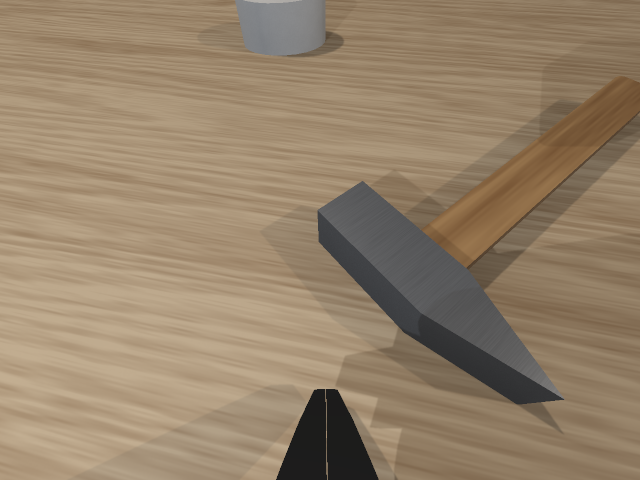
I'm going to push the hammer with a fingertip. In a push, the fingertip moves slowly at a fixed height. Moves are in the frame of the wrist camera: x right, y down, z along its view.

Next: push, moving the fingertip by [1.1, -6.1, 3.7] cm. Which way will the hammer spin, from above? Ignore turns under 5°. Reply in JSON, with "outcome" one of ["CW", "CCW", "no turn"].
{"outcome": "CW"}

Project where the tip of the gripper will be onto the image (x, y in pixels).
[346, 232]

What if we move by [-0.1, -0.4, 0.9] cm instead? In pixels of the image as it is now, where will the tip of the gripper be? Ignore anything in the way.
[323, 375]

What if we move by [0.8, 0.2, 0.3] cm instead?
[348, 398]

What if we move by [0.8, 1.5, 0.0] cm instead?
[347, 438]
